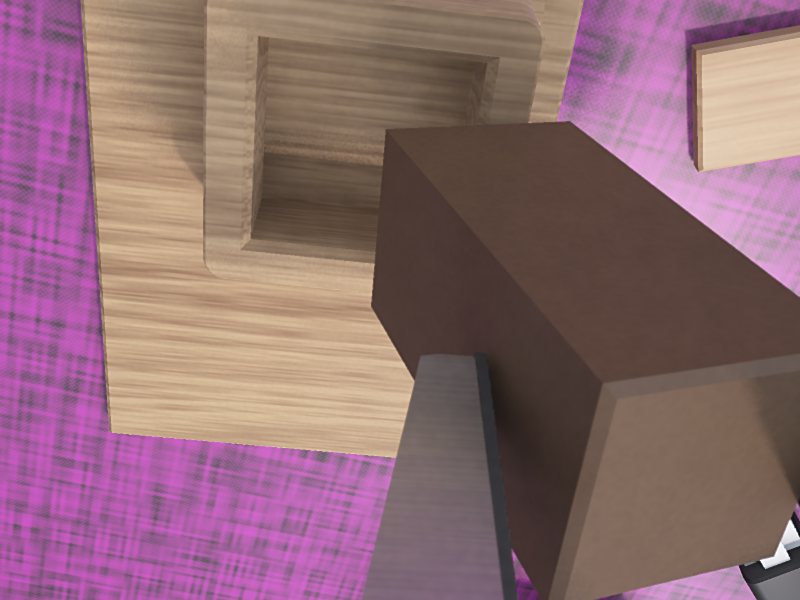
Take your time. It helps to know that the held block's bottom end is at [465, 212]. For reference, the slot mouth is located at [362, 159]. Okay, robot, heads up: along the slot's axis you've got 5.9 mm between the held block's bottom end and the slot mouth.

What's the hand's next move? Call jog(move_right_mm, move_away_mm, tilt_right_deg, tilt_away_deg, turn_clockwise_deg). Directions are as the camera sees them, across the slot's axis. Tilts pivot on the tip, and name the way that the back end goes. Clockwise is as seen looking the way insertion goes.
jog(-13.2, -5.3, -19, -1, 2)

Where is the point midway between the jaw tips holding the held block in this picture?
[627, 390]

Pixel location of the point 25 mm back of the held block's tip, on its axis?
[555, 315]

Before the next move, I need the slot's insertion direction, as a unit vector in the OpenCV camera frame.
[0.00, -0.54, 0.84]

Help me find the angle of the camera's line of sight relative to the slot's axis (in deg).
24

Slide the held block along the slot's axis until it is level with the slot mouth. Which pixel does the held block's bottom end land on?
[462, 192]
